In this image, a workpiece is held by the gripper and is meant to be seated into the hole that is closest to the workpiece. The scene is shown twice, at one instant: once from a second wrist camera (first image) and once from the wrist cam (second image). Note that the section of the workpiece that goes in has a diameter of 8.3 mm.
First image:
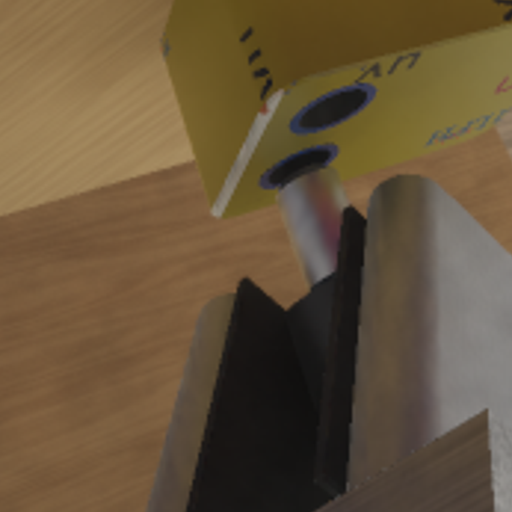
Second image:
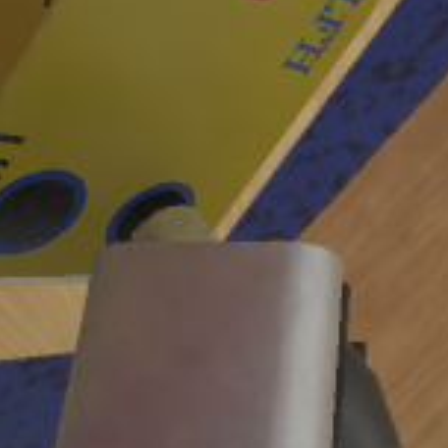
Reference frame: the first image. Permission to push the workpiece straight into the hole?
Yes. It's lined up and straight, so slide it straight in.
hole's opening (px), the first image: [299, 166]
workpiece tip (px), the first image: [303, 175]
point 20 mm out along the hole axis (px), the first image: [360, 329]
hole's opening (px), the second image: [151, 219]
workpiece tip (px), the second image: [157, 226]
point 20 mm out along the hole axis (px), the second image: [256, 349]
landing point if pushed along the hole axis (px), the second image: [151, 218]
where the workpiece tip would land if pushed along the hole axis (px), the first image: [300, 166]
